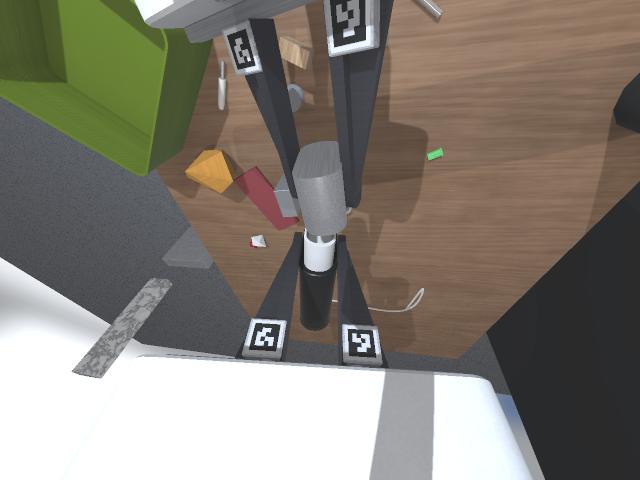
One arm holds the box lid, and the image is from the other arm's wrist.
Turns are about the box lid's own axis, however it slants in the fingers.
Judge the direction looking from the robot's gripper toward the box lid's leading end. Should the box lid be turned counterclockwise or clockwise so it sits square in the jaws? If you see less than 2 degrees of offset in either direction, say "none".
clockwise
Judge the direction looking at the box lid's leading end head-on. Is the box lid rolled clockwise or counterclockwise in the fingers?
clockwise
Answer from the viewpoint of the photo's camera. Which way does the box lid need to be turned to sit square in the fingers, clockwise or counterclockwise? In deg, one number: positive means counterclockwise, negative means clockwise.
-28
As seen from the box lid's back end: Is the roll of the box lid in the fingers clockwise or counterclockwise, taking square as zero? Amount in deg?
counterclockwise, 28 degrees
